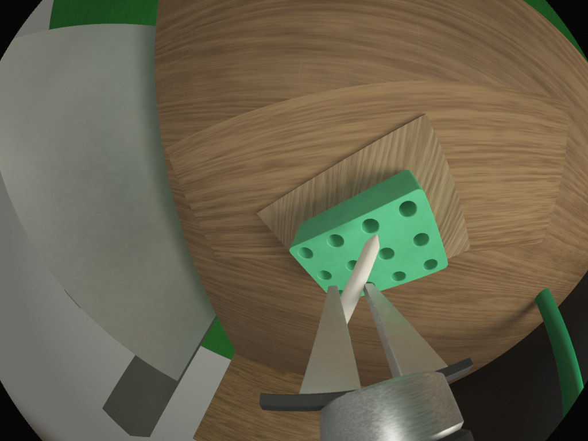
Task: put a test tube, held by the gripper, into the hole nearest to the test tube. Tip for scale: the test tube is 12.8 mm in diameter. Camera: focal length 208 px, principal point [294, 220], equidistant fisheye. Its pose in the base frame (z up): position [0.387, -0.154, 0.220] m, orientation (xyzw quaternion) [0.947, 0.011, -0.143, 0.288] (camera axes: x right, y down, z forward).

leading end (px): [375, 235]
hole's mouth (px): [370, 226]
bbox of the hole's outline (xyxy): [361, 219, 378, 233]
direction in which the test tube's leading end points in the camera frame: [0.51, -0.65, 0.56]
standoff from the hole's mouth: 19 mm
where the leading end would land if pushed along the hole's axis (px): [375, 223]
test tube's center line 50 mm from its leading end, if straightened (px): [377, 280]
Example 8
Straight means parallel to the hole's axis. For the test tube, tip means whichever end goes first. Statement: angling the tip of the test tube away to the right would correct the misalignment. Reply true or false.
false
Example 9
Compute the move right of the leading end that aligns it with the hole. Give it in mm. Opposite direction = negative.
-5
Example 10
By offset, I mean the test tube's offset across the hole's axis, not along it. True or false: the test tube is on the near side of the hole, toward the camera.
True
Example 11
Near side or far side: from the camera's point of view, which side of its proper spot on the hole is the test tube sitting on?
Near side
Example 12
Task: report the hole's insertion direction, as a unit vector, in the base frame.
[0.00, 0.00, -1.00]
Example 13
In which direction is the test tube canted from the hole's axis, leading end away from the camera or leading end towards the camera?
towards
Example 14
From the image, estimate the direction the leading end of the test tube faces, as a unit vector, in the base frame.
[0.27, 0.20, -0.94]
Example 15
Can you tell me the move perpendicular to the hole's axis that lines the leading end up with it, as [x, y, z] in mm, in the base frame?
[-4.1, -4.5, 0.0]
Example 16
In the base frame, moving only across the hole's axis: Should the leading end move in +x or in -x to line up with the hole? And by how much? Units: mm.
-x, 4 mm
